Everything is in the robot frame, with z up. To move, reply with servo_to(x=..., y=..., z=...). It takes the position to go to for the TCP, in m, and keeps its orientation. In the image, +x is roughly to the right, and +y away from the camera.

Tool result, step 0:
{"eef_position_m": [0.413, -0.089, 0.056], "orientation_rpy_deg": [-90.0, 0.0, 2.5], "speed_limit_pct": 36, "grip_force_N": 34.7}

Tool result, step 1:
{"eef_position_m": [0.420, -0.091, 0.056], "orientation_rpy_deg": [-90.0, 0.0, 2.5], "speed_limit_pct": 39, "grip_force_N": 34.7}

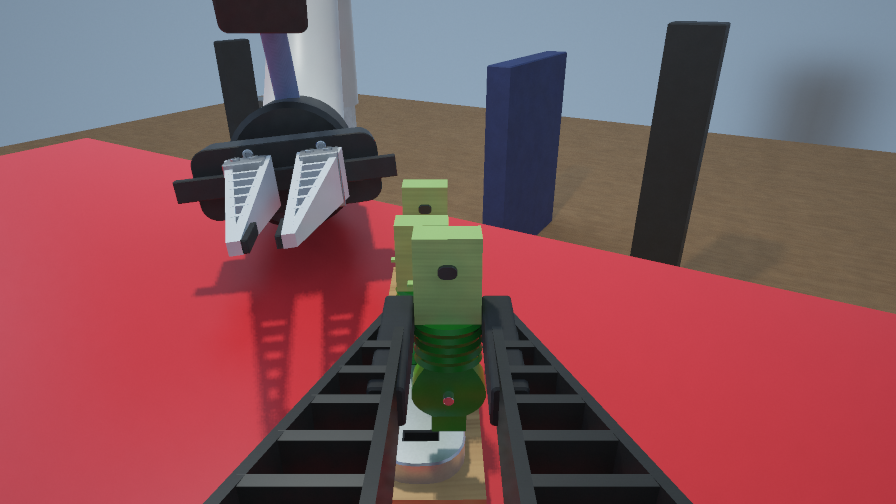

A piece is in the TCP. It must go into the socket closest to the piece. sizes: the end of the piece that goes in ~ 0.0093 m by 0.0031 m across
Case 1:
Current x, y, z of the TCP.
[0.420, -0.091, 0.056]

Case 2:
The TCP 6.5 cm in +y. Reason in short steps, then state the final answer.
Now at [0.420, -0.091, 0.056]
Move by [0.000, 0.065, 0.000]
x: 0.420 + 0.000 = 0.420
y: -0.091 + 0.065 = -0.026
z: 0.056 + 0.000 = 0.056
Answer: servo_to(x=0.420, y=-0.026, z=0.056)

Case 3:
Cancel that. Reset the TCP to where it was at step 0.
servo_to(x=0.413, y=-0.089, z=0.056)
